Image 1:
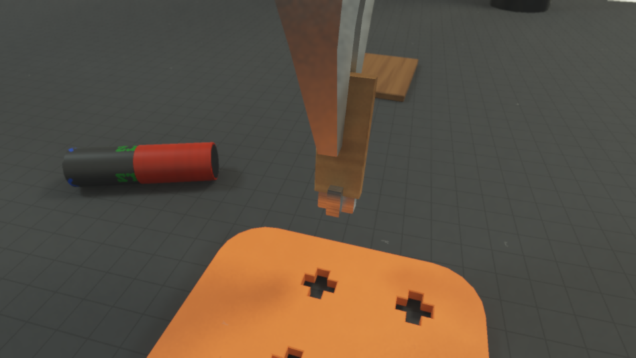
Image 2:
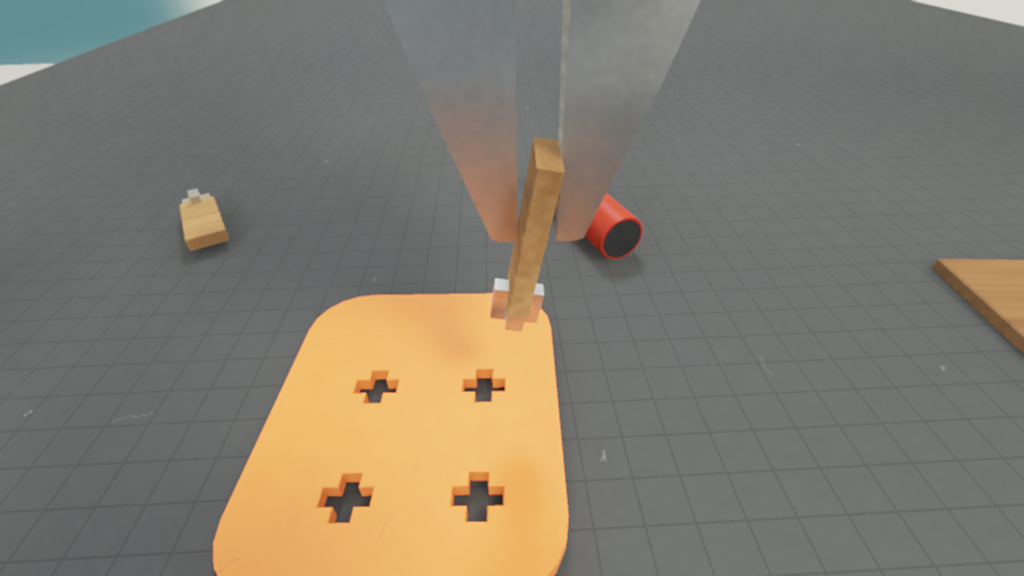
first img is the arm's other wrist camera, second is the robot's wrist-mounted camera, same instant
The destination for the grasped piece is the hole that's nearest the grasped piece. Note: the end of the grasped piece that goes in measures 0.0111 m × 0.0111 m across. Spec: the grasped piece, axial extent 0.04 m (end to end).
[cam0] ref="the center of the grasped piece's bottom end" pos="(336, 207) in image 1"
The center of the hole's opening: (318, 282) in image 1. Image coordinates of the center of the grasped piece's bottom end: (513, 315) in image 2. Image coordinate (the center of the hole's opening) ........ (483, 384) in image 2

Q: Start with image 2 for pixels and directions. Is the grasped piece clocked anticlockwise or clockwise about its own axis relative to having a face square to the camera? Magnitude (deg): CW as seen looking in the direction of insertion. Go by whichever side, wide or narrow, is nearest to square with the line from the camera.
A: Anticlockwise, 8°
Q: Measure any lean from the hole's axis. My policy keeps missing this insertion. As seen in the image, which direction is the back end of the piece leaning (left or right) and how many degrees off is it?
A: Right, 10 degrees
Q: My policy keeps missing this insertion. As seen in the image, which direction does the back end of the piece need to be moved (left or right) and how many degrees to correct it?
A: Left, 10 degrees
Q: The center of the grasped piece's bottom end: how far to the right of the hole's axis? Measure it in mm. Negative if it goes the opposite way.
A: 8
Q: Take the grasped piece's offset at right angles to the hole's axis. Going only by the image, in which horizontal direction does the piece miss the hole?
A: Rightward
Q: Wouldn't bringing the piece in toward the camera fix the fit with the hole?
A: No
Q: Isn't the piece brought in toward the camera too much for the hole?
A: Yes
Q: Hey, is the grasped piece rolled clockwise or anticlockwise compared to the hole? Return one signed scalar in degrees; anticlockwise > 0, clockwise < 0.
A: 0
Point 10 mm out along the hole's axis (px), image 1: (319, 263)
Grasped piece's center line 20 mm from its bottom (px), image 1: (342, 147)
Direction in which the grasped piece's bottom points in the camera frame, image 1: [-0.05, 0.88, 0.47]
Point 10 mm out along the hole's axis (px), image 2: (481, 359)
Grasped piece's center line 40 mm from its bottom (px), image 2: (547, 155)
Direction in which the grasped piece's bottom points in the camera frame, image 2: [-0.16, 0.77, 0.61]
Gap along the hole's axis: 28 mm
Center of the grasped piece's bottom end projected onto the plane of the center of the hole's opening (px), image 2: (514, 392)
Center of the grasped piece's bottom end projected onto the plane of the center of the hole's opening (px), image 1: (333, 265)
